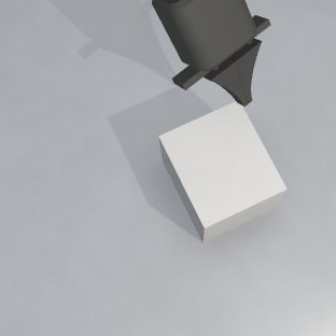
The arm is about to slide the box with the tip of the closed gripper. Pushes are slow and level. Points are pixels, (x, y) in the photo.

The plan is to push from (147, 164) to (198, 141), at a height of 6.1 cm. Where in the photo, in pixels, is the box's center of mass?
(220, 174)

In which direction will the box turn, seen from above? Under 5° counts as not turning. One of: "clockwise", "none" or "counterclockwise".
clockwise
